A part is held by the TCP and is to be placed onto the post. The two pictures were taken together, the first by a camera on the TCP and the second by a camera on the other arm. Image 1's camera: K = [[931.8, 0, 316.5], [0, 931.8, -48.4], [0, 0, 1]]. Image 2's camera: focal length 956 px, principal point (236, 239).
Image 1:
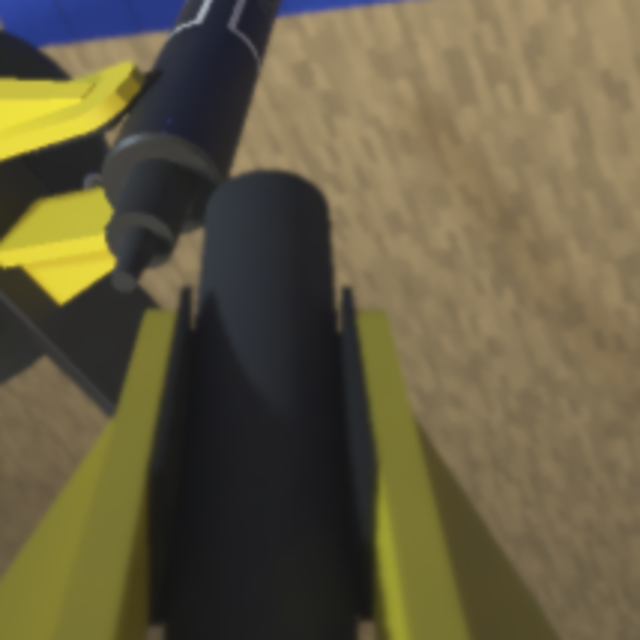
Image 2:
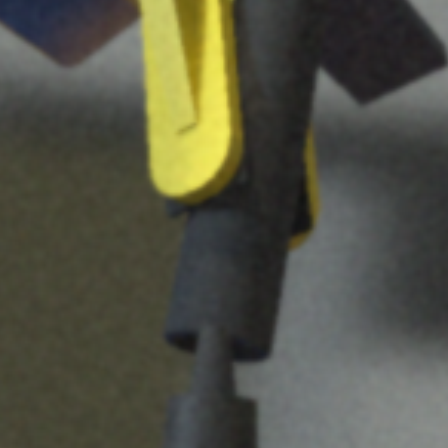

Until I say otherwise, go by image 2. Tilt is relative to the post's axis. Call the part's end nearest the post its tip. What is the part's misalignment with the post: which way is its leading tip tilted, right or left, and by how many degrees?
Left, 8.0 degrees
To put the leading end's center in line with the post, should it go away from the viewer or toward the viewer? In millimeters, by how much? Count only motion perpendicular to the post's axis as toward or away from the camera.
19 mm toward
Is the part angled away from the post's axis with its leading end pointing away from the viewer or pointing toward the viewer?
toward
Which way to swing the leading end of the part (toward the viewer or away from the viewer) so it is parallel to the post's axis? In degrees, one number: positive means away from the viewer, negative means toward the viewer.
3.1
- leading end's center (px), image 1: (268, 215)
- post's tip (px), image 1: (123, 282)
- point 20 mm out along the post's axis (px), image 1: (56, 450)
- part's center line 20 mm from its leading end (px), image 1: (265, 399)
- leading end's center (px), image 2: (216, 348)
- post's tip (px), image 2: (215, 328)
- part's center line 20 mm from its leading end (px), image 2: (247, 182)
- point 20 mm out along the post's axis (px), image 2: (223, 121)
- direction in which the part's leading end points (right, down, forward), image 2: [-0.17, 0.92, -0.34]
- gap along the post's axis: 2 mm
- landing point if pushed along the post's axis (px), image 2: (216, 364)
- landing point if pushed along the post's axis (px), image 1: (270, 204)
